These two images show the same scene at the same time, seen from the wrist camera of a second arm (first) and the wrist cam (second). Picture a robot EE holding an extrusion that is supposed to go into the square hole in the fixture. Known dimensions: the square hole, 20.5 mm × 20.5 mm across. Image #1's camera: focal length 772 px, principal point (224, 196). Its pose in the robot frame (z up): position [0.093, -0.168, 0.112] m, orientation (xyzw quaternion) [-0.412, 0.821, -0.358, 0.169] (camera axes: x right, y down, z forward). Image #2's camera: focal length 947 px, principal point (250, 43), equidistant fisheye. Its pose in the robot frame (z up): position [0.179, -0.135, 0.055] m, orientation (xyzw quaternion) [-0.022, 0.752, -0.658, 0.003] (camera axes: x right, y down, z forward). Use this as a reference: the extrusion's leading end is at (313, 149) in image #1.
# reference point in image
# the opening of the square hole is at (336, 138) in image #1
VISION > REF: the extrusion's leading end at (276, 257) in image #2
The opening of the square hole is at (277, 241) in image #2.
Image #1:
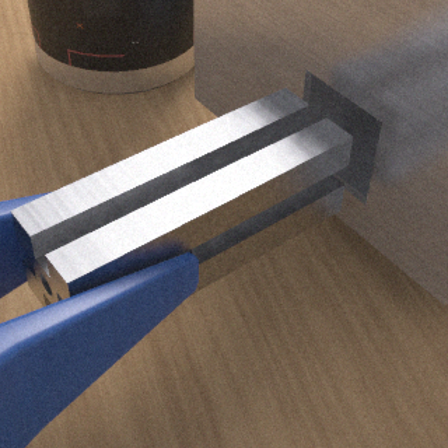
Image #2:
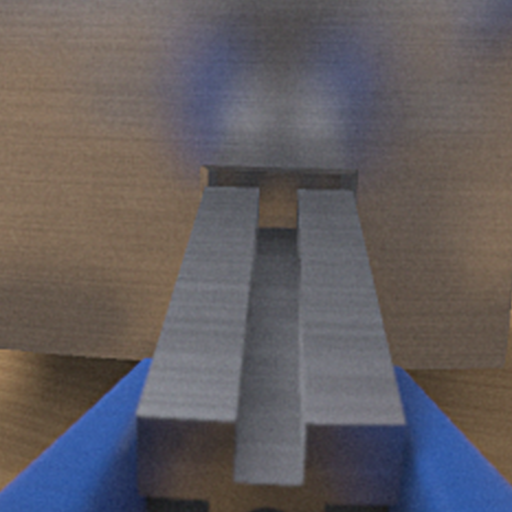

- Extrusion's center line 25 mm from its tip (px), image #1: (217, 198)
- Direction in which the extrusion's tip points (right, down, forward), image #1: [0.80, -0.40, 0.45]
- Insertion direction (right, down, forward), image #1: [0.80, -0.40, 0.45]
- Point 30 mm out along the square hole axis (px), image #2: (274, 328)
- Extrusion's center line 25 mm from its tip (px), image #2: (273, 333)
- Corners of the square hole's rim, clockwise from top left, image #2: (207, 171), (351, 176), (343, 308), (205, 303)
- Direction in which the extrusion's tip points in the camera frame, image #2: [0.04, -0.13, 0.99]
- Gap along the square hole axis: 6.5 mm
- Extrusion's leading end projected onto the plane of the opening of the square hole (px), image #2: (277, 241)
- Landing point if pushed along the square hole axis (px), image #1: (336, 138)
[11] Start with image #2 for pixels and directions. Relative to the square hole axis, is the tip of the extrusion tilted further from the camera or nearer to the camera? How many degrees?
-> 0 degrees
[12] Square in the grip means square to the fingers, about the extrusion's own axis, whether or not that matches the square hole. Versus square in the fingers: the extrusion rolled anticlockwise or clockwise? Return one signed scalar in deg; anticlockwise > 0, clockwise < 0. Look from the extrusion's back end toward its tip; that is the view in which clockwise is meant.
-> 0
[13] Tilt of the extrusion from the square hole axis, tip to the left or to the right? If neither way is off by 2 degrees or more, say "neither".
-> neither
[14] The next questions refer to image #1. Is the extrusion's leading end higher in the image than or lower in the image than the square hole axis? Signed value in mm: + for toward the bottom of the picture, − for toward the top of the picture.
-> 0.0
